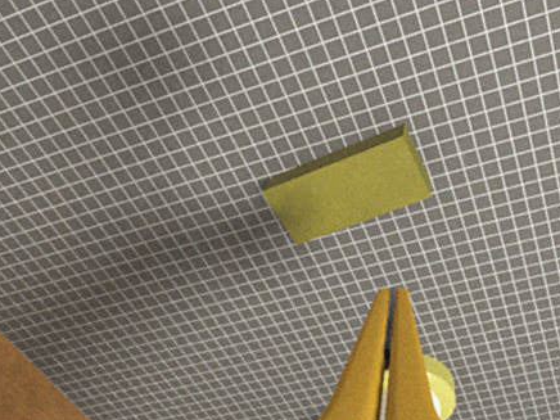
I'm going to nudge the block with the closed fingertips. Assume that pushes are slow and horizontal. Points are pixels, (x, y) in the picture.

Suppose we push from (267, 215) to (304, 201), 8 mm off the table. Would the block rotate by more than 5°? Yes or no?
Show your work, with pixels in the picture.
In the picture, it goes mostly right.
The center of mass is at (349, 185).
The push's line passes through the center of mass.
Pushing right, through the center of mass, slides it with almost no turn.
Answer: No
